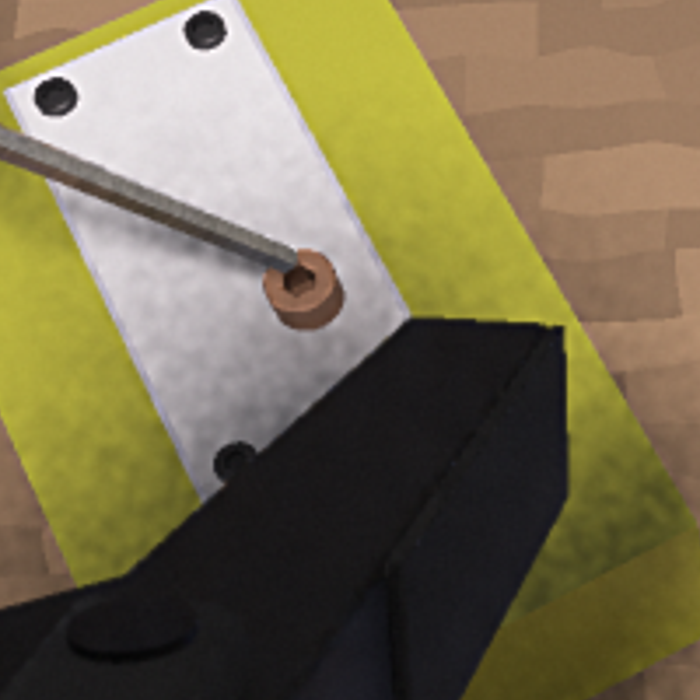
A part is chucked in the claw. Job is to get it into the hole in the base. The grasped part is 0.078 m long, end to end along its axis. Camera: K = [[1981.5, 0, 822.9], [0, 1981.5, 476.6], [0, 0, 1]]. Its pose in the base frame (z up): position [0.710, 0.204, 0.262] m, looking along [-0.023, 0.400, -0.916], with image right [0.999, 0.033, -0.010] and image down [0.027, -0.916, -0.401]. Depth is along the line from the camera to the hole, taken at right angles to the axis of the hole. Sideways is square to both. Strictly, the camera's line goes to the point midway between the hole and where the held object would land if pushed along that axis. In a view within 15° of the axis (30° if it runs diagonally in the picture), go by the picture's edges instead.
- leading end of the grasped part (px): (289, 259)
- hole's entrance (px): (298, 278)
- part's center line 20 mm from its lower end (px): (145, 200)
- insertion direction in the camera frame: [0.01, 0.40, 0.92]
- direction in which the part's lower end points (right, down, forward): [0.53, 0.22, 0.82]
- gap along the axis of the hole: 7 mm
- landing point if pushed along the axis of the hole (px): (304, 289)
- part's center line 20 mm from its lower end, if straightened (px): (239, 162)

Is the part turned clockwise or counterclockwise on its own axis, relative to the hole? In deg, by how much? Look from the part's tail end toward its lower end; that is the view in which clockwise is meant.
Hard to tell from this view: probably between 13 degrees clockwise and 19 degrees counterclockwise. A closer look or another angle would help.

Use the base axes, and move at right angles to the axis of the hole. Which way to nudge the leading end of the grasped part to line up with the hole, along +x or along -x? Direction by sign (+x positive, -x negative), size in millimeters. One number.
-1

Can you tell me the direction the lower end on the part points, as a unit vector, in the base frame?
[0.52, 0.15, -0.84]

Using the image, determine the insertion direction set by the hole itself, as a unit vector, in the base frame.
[0.00, 0.00, -1.00]

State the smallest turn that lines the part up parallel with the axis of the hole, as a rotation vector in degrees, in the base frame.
[-9, 31, 0]

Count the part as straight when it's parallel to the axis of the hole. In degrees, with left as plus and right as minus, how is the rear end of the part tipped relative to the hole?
+31°

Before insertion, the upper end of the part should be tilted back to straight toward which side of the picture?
Right

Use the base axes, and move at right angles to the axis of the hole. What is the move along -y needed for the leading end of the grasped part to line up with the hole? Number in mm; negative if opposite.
-1

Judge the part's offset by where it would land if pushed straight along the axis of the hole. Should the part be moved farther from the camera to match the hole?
Yes

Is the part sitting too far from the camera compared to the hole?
No
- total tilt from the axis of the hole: 32 degrees
